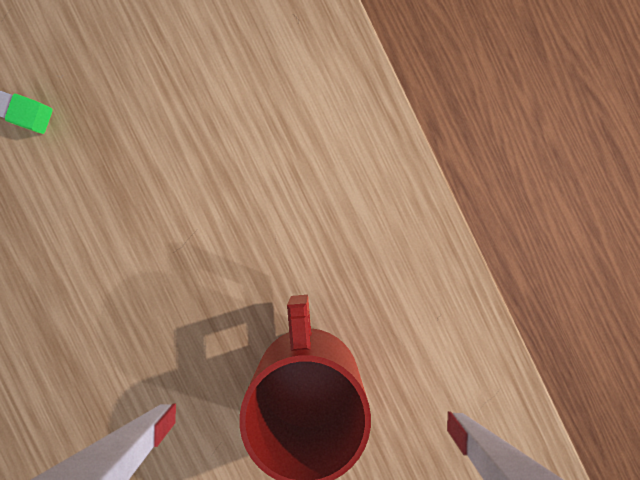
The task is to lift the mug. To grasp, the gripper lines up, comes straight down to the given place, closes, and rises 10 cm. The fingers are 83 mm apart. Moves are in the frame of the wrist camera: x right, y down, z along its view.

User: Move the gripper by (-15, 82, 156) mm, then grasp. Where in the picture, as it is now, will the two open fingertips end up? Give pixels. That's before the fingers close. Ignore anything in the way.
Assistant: (230, 445) and (356, 448)

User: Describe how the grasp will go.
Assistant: It slips out as the fingers close.

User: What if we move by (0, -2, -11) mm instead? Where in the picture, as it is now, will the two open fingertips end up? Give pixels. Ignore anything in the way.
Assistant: (163, 422) and (458, 430)
